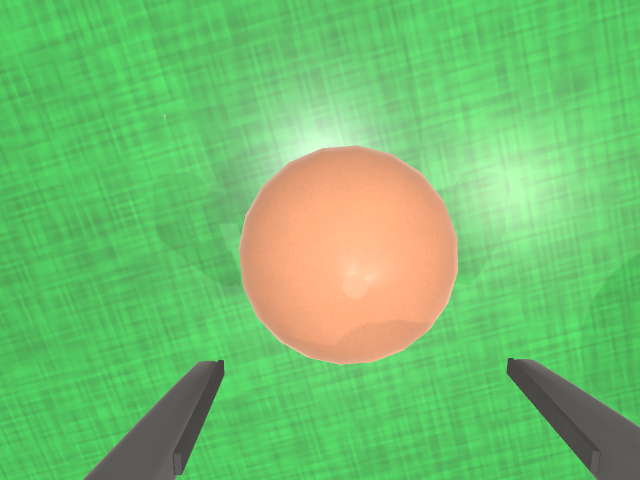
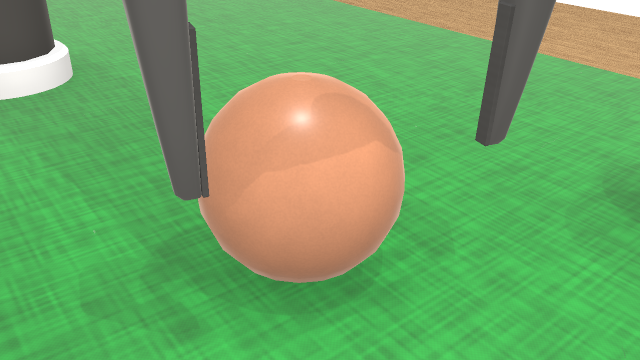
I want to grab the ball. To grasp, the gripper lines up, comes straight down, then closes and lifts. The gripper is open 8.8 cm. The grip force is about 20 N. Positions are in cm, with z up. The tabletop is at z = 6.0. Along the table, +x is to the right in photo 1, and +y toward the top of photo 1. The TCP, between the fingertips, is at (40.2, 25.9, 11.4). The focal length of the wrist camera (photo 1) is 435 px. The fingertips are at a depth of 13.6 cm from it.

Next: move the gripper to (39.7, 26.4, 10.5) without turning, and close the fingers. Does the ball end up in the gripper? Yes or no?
No

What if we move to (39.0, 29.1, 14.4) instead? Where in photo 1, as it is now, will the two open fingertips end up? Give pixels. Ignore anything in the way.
(138, 298) and (519, 296)

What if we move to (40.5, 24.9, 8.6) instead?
(248, 354) and (479, 352)
